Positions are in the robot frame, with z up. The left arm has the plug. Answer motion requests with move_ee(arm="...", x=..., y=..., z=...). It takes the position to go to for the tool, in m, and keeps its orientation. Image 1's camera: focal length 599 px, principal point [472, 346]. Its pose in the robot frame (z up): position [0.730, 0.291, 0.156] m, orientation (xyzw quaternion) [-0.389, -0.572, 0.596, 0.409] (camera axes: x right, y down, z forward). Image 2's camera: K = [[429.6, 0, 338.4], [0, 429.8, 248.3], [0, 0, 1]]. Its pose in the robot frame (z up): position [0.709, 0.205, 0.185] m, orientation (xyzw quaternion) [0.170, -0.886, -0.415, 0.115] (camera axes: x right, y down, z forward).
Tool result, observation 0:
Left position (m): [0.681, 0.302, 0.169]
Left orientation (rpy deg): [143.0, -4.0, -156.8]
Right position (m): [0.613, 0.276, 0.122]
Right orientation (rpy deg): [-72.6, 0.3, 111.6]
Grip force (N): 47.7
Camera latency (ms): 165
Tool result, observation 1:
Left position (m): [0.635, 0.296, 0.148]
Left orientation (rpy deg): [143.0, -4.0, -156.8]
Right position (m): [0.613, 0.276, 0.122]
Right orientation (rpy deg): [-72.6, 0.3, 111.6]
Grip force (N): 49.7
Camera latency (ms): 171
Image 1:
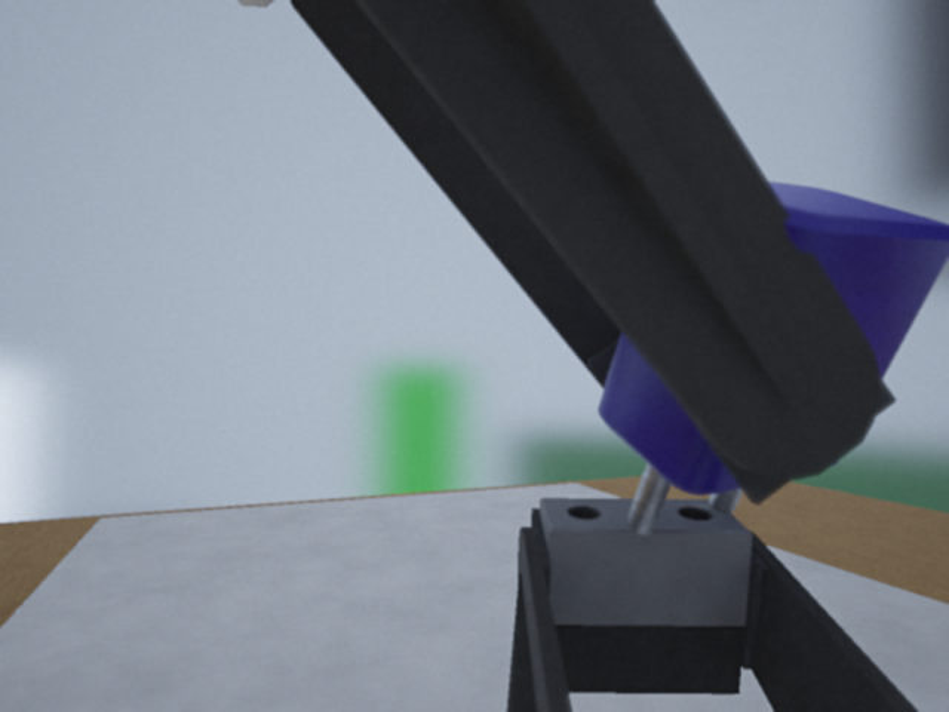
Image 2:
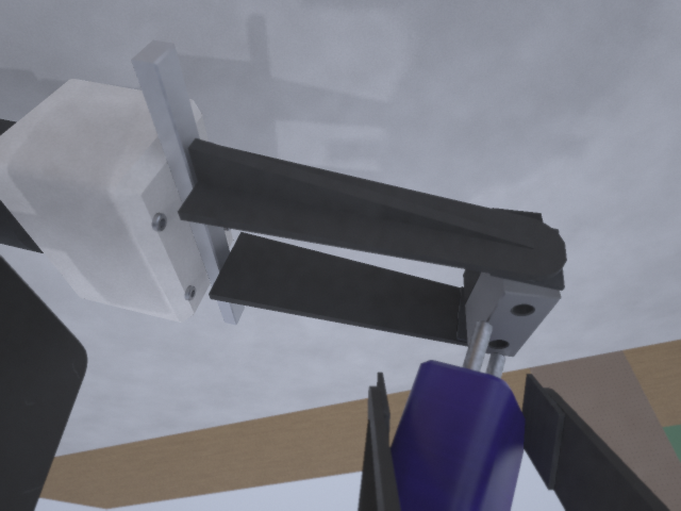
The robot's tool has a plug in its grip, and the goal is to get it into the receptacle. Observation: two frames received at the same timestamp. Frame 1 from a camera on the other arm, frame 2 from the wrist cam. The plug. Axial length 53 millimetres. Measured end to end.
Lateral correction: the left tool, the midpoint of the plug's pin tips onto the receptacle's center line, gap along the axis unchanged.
move_ee(arm="left", x=0.635, y=0.289, z=0.149)
